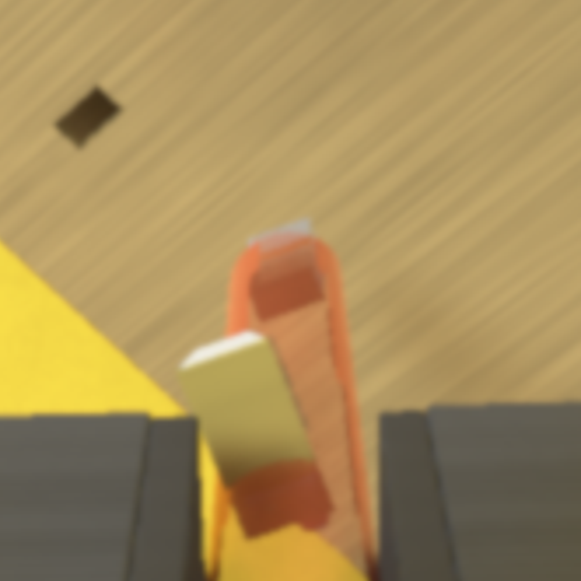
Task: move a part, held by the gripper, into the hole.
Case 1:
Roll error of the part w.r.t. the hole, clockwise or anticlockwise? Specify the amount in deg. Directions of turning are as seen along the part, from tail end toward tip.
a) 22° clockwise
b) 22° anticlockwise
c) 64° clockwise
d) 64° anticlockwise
a
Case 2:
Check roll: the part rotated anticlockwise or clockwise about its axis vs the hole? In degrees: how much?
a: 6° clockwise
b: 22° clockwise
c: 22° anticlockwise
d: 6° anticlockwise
b
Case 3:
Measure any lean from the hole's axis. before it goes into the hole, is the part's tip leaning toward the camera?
no
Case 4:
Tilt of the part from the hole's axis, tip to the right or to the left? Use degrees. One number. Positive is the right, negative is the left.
-1
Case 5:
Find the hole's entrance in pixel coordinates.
(88, 117)
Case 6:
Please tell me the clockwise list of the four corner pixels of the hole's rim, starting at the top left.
(52, 124), (97, 84), (125, 111), (79, 151)
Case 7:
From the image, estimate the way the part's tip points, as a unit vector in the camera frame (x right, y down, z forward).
[0.00, -0.24, 0.97]
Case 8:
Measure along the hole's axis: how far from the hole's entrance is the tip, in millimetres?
11.2 mm
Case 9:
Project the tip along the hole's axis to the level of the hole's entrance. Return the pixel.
(292, 168)
